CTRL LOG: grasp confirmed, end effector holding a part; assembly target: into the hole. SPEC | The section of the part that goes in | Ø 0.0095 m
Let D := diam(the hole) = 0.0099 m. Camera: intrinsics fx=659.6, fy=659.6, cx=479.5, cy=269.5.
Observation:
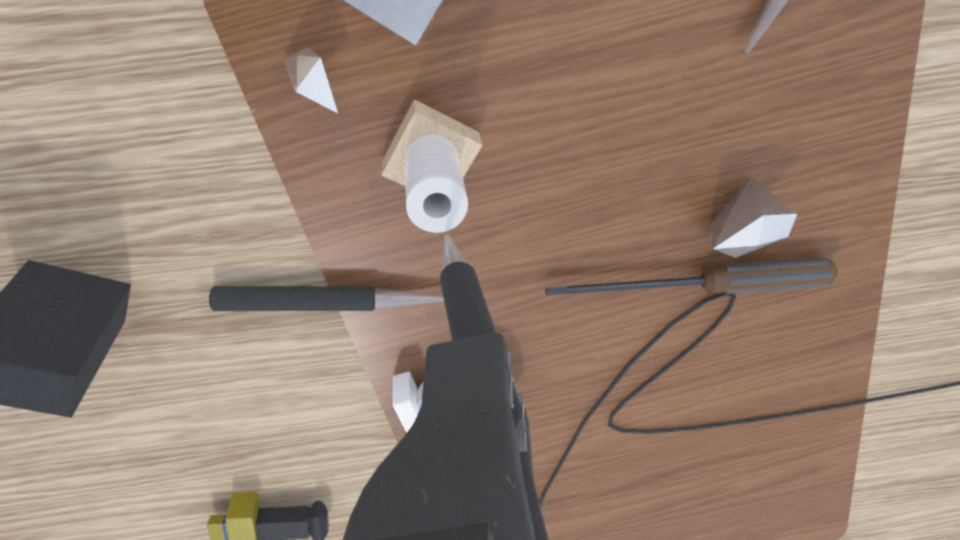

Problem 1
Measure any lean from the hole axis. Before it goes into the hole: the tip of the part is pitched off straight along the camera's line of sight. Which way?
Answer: Away from the lens

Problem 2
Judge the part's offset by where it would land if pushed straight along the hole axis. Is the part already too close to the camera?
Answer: No

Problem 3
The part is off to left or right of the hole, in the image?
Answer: Right

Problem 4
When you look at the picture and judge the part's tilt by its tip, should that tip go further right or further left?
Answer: The tip should go further right.
